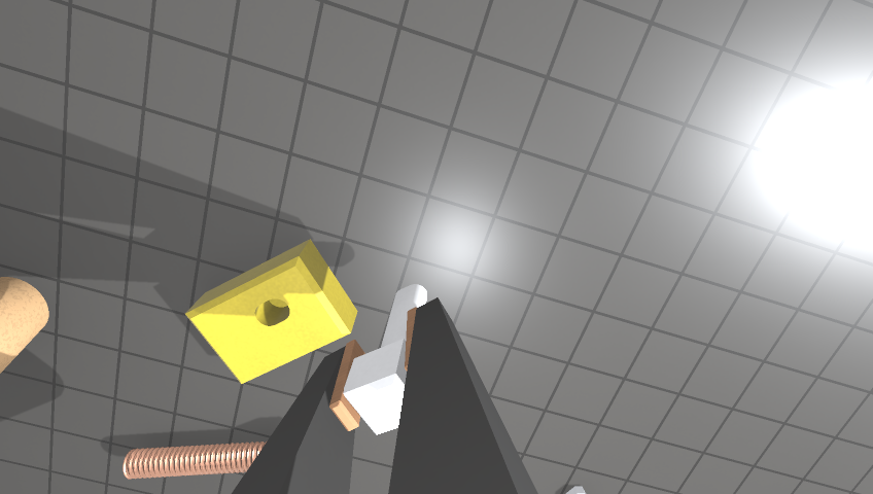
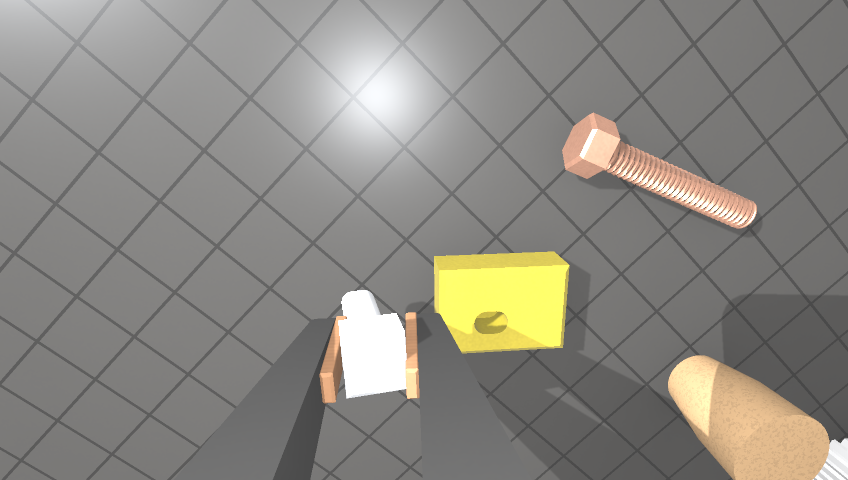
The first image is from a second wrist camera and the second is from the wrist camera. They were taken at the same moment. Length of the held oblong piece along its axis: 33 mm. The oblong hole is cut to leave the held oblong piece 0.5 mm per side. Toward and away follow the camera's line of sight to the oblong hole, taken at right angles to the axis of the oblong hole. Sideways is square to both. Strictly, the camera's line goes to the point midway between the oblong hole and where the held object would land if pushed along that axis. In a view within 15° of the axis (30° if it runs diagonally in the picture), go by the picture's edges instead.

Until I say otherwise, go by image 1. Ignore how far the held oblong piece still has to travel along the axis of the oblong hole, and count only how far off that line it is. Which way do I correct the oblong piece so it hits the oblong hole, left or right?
left
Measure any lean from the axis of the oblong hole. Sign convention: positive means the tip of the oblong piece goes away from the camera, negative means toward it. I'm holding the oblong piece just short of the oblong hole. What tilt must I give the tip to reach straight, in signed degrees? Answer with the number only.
8
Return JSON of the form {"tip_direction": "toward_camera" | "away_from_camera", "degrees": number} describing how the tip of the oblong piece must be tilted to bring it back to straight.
{"tip_direction": "away_from_camera", "degrees": 8}
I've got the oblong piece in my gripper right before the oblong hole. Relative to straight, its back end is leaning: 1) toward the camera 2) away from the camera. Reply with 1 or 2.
2
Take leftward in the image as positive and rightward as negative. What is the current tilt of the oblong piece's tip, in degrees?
-2°
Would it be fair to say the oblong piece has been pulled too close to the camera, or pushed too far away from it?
pulled
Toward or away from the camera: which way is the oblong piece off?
Toward the camera
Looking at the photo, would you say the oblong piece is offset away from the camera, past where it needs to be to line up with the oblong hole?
No
